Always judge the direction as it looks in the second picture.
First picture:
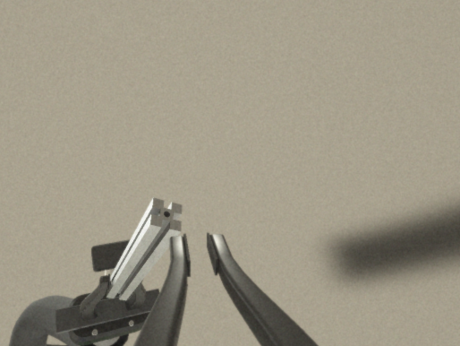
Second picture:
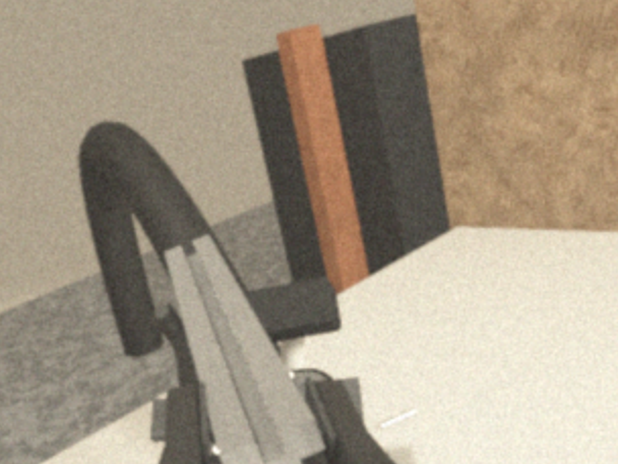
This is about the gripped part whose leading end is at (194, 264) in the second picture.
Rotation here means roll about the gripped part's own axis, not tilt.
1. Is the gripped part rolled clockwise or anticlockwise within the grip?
Anticlockwise
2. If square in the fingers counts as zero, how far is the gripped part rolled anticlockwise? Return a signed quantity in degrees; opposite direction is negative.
19
